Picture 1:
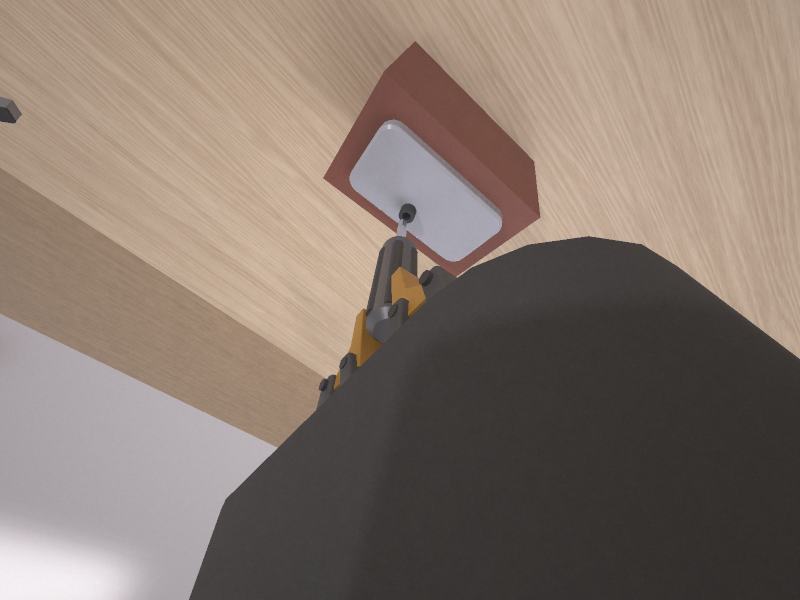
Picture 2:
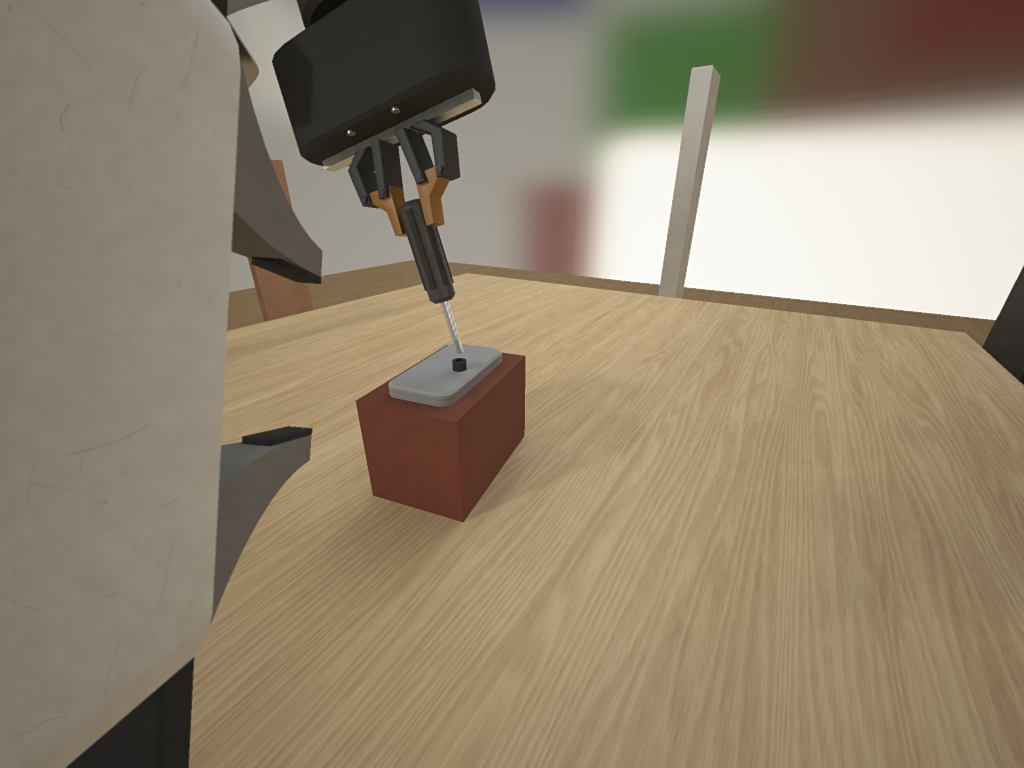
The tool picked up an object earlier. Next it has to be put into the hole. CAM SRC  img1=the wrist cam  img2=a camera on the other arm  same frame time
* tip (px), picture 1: (402, 222)
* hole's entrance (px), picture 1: (406, 216)
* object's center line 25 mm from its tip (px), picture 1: (400, 239)
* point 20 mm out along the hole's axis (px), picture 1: (399, 235)
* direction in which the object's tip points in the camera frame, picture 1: [0.06, -0.57, 0.82]
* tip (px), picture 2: (460, 352)
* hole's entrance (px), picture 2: (459, 360)
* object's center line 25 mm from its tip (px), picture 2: (449, 318)
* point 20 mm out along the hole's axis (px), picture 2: (457, 333)
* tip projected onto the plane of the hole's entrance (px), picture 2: (460, 360)
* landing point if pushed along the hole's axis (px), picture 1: (404, 217)
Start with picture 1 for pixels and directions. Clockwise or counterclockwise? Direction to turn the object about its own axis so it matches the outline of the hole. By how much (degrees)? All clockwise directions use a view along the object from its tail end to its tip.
Hard to tell from this view: probably between 19° clockwise and 11° counterclockwise. A closer look or another angle would help.
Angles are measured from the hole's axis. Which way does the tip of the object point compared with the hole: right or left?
Left
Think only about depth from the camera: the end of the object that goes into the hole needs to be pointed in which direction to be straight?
Toward the camera
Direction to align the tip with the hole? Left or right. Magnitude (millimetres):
1 mm right
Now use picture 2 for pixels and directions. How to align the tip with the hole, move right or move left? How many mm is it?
1 mm left
